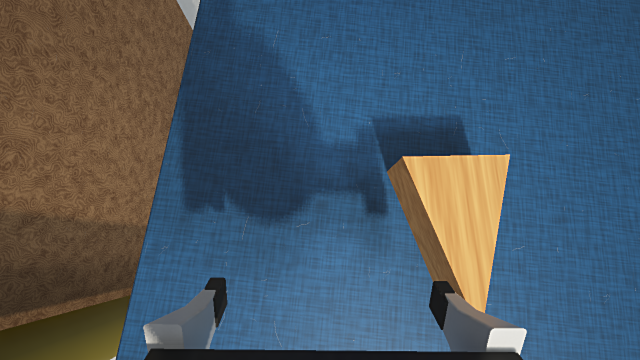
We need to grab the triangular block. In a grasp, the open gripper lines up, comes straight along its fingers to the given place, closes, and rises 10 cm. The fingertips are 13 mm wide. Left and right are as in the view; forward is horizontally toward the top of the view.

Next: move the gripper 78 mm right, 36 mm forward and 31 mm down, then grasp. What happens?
It's held firmly, and lifts cleanly.
